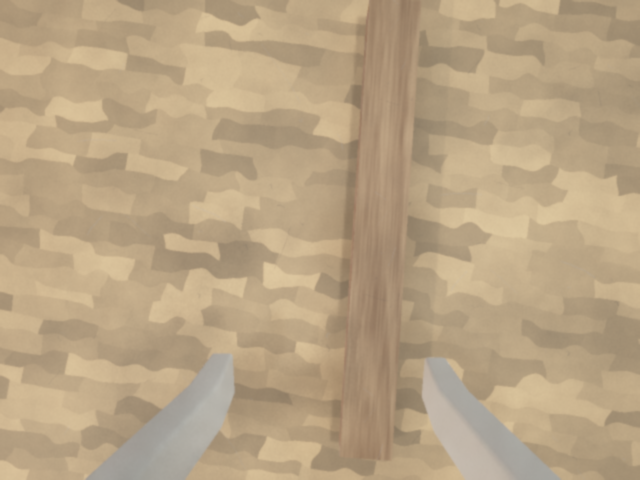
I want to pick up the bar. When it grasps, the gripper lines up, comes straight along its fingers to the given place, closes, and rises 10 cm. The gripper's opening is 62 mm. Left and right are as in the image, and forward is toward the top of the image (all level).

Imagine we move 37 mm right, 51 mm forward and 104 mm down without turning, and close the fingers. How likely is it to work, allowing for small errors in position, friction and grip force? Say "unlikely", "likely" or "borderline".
likely

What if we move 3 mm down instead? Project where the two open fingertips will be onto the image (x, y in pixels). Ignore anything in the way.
[235, 371] and [420, 375]

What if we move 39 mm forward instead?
[233, 257] and [423, 259]
